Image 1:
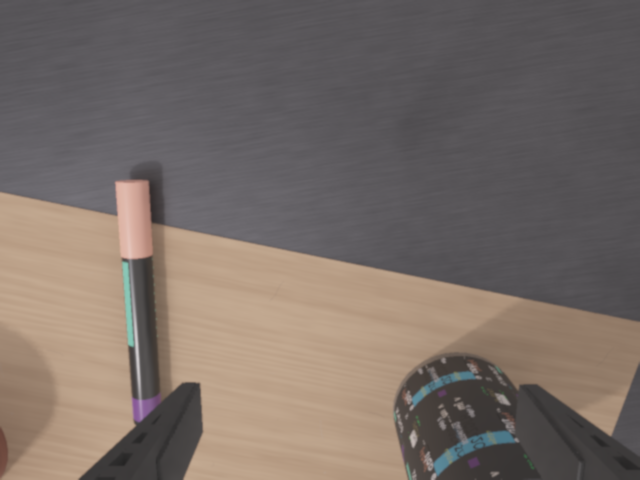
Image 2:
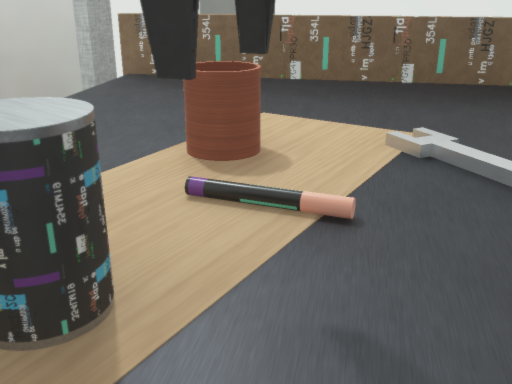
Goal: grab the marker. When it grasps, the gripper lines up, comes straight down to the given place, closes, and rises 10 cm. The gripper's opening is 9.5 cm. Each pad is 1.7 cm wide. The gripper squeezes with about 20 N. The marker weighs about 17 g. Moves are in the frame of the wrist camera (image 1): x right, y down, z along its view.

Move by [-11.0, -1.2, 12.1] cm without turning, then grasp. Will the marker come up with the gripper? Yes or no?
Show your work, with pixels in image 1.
Open fingertips: [59, 308] and [228, 309]
Their height above the table: 0.9 cm
Way in: clear.
The fingers overlap it by 0.8 cm from their tips.
Width at the pads: 1.5 cm
Once gripped, the pads press on it about 5° from head-on.
Weight: about 17 g
Center of mass: [140, 306], 0.2 cm horizontally from the middle of where it's gripped
The pads can hold that.
Answer: Yes
